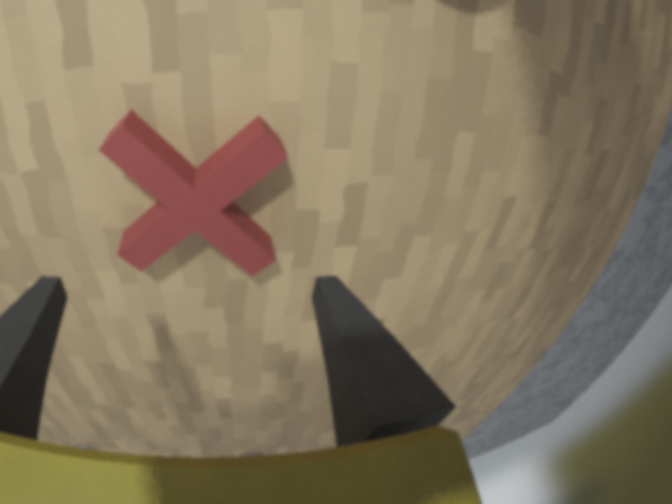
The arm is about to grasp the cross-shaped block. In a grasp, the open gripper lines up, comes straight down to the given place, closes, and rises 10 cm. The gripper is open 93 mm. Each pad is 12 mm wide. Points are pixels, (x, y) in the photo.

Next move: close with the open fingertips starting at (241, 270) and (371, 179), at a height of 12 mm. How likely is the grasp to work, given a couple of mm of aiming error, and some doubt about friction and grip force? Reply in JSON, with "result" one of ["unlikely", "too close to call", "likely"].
{"result": "too close to call"}
